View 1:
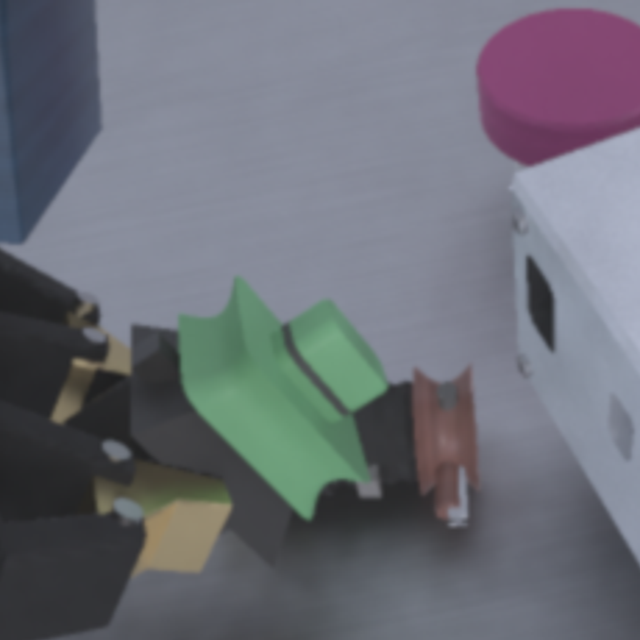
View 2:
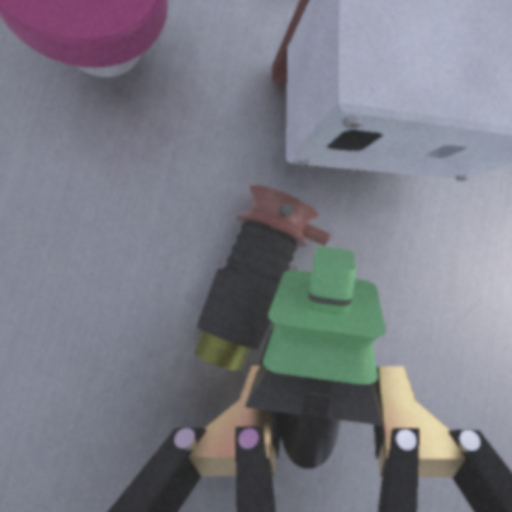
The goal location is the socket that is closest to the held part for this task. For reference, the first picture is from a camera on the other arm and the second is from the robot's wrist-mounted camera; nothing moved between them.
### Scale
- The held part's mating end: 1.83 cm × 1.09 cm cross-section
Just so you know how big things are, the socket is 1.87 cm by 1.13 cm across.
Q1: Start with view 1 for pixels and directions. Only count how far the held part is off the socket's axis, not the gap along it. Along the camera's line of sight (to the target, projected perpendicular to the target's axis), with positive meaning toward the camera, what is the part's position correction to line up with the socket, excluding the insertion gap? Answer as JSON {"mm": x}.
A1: {"mm": 2.2}
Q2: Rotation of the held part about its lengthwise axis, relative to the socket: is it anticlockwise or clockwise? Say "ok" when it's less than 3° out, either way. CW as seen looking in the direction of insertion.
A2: anticlockwise
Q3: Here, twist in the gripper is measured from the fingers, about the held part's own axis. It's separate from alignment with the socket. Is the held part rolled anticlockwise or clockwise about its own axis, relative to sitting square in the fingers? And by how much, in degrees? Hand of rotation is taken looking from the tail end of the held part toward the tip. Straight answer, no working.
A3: anticlockwise, 1°
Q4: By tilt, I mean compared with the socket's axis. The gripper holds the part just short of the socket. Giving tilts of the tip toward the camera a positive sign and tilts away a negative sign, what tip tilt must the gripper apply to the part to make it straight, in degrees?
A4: -18°
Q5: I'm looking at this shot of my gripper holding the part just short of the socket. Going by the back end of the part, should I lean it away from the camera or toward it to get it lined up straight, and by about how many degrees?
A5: Toward the camera, 18°
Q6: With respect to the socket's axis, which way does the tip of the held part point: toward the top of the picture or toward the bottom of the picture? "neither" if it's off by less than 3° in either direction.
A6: up
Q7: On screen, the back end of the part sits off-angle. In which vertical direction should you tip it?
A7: Up
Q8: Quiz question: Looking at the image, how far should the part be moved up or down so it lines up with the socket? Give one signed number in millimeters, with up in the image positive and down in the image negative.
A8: -5.2 mm
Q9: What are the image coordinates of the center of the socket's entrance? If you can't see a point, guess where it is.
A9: [540, 304]
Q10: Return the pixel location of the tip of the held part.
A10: [358, 342]
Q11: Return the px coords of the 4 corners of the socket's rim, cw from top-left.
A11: [525, 247], [555, 291], [555, 359], [527, 316]
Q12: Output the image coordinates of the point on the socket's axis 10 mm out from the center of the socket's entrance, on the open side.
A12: [488, 325]
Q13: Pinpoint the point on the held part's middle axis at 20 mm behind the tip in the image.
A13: [264, 403]
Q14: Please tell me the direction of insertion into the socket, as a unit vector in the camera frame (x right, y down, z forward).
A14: [0.92, -0.33, 0.18]
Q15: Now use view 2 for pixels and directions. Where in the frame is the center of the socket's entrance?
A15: [353, 141]
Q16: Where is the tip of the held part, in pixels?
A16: [335, 257]
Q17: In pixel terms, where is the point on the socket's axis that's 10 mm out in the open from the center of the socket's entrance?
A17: [353, 177]
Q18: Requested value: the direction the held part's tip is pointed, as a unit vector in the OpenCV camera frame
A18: [0.14, -0.95, -0.27]
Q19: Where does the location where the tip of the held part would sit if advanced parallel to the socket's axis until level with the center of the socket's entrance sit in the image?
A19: [336, 137]
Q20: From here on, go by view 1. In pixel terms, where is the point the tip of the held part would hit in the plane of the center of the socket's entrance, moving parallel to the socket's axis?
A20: [526, 278]
